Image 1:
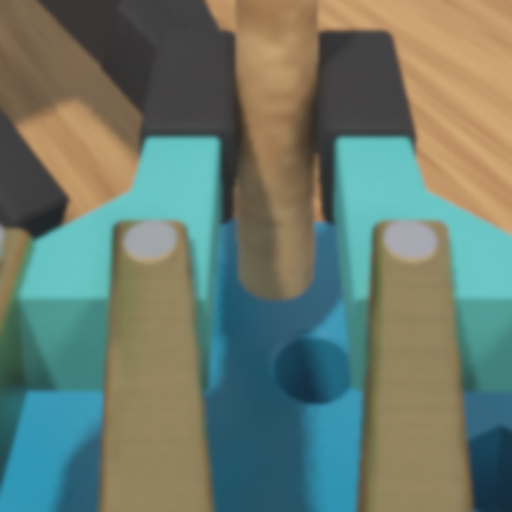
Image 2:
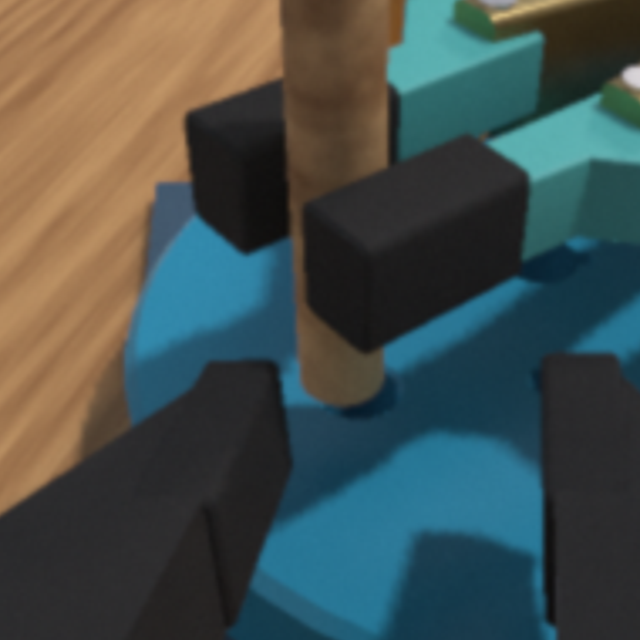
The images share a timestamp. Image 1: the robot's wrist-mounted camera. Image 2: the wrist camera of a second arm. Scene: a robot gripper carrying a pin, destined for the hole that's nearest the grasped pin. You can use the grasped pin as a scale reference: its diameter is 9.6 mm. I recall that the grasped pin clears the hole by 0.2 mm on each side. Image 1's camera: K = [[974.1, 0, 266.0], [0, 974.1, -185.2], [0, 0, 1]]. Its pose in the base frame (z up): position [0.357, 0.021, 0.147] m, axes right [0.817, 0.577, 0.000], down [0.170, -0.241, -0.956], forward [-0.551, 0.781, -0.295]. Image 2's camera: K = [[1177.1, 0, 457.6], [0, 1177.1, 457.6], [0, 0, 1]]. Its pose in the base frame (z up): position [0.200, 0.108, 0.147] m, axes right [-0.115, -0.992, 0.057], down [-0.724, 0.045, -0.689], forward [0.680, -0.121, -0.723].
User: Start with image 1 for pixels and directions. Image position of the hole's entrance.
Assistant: [313, 365]

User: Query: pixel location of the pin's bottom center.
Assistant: [275, 271]

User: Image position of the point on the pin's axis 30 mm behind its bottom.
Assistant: [276, 62]

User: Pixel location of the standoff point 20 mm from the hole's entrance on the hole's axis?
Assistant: [316, 230]

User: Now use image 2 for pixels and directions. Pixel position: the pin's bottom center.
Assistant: [341, 376]

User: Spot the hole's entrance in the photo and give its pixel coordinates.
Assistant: [358, 387]

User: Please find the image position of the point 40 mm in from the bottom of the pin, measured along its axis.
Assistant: [335, 47]

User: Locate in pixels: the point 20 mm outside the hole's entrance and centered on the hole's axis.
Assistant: [357, 257]

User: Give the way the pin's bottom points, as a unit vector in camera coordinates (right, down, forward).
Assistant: [-0.06, 0.69, 0.72]

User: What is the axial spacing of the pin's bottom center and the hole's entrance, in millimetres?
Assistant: 8.7 mm

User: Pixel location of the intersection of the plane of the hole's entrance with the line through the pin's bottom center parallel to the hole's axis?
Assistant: [342, 430]

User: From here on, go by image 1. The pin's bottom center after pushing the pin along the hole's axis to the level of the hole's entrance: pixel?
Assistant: [275, 326]

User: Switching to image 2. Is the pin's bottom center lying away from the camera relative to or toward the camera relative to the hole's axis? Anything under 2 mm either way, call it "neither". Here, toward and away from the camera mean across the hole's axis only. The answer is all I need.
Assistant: Toward

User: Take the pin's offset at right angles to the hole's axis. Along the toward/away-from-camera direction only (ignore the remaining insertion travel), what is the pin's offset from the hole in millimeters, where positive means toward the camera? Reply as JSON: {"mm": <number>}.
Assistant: {"mm": 7.4}

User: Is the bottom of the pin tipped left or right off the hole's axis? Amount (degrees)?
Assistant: 0.0 degrees

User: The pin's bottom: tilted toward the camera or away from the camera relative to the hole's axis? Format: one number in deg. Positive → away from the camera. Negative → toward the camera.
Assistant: 0.0

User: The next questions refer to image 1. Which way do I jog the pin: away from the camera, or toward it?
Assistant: toward
